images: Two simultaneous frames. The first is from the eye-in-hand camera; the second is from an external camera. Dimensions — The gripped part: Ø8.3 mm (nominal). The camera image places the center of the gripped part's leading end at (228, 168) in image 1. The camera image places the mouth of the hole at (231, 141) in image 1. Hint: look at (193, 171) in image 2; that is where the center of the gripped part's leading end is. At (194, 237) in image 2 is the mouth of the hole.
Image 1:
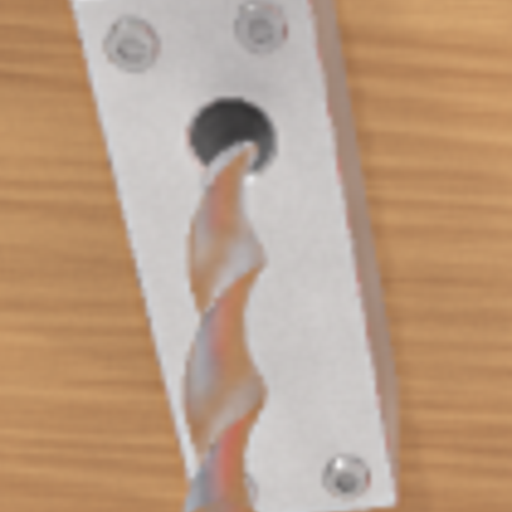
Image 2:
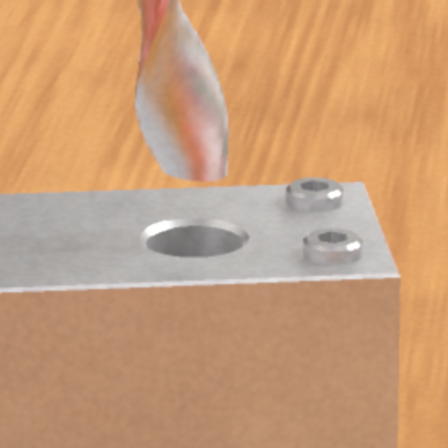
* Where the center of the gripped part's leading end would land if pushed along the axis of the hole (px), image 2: (194, 237)
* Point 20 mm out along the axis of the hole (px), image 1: (221, 226)
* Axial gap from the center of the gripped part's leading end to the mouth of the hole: 7 mm
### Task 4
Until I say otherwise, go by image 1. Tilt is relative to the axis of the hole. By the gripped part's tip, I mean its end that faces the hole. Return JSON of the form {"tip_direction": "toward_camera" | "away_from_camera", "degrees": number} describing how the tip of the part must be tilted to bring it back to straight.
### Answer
{"tip_direction": "away_from_camera", "degrees": 10}
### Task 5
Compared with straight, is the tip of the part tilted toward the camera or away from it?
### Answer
The tip is tilted 10° toward the camera.
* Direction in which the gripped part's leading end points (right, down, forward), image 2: [0.15, 0.87, 0.47]
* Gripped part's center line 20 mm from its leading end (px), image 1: (227, 287)
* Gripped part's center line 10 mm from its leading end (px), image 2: (172, 70)
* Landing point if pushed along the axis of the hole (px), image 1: (231, 141)
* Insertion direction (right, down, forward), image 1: [-0.01, -0.65, 0.76]
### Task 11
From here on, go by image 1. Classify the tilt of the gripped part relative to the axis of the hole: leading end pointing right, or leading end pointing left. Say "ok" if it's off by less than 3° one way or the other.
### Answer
Left
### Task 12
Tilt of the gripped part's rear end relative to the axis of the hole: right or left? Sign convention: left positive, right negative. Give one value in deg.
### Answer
-4
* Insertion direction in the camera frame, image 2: [-0.03, 0.90, 0.43]
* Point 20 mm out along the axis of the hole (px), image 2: (191, 31)
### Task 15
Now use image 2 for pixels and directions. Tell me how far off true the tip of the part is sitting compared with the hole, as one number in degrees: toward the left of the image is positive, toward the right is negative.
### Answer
-10°
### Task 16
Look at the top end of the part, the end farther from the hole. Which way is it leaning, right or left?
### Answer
Left
